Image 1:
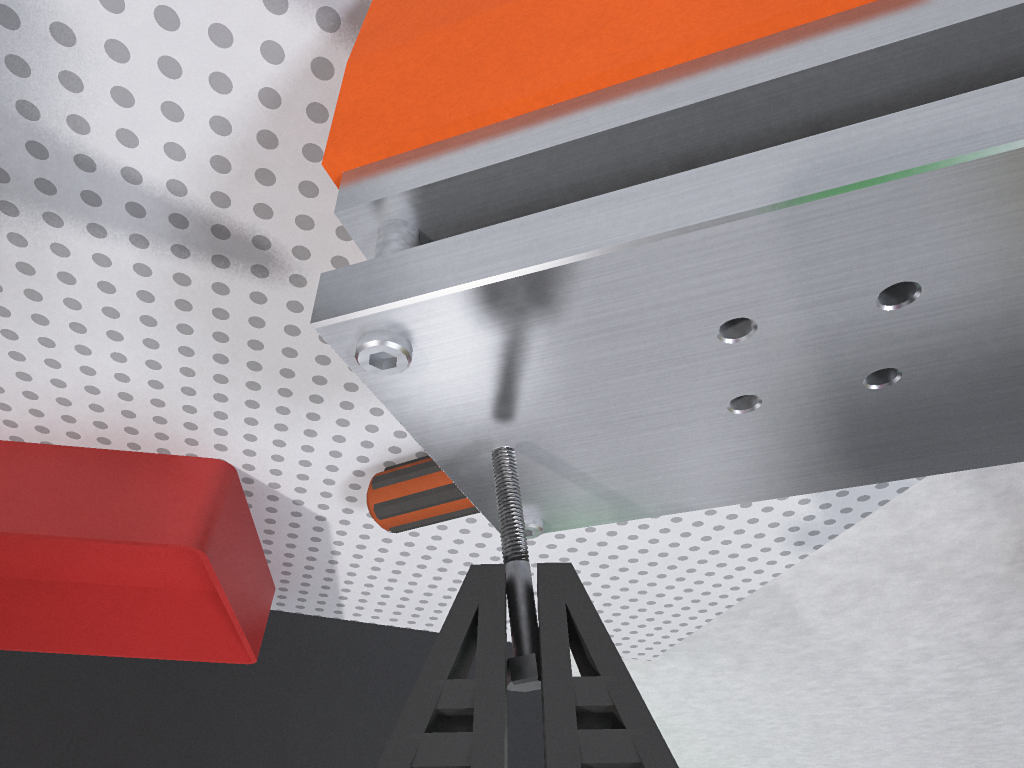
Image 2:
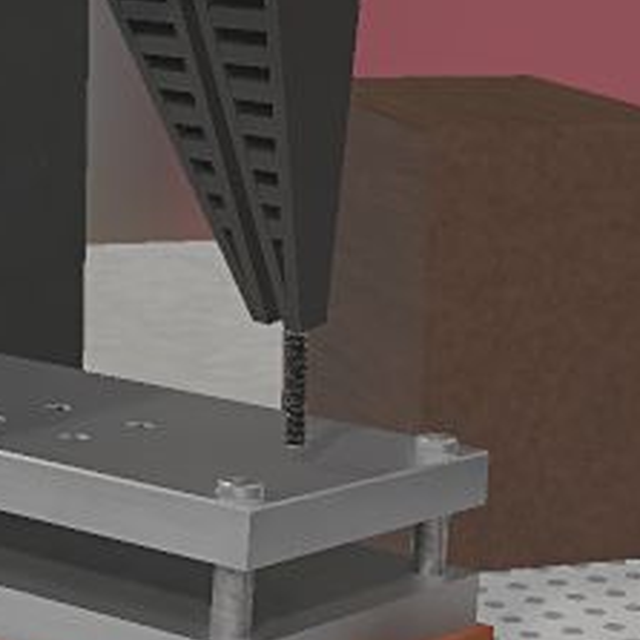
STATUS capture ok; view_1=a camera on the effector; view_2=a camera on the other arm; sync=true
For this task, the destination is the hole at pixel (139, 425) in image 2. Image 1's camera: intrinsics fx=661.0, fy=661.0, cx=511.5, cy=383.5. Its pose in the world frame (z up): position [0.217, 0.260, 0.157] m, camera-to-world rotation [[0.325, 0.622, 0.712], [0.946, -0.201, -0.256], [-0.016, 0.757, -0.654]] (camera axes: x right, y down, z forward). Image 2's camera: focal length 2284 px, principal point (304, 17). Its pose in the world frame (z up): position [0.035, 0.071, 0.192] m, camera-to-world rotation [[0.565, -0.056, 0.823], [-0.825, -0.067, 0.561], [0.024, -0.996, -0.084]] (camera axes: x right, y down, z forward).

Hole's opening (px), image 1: (744, 404)
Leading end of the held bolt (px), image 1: (503, 450)
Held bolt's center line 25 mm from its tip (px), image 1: (528, 664)
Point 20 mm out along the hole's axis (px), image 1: (788, 568)
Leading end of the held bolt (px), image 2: (295, 446)
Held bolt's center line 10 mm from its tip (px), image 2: (296, 369)
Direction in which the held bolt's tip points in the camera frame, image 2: [-0.01, 1.00, -0.07]
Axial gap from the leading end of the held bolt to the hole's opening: 2.6 mm
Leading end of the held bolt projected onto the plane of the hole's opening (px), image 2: (293, 465)
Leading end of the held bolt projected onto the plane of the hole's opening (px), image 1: (502, 433)
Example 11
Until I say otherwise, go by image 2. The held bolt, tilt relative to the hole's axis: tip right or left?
Right
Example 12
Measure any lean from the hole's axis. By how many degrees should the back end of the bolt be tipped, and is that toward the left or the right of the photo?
3°, toward the right.
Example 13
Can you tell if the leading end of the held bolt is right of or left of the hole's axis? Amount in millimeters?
Right, 21.4 mm
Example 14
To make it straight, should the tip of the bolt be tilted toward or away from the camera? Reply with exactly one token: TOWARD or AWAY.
AWAY
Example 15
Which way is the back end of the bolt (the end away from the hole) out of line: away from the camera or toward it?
Away from the camera
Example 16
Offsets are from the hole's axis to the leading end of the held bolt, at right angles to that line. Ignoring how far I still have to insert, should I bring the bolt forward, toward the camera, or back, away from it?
I should bring it back.
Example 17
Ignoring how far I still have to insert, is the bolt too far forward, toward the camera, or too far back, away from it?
It's too far forward.
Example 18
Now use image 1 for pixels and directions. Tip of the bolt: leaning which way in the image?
Left
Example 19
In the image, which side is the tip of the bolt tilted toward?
Left
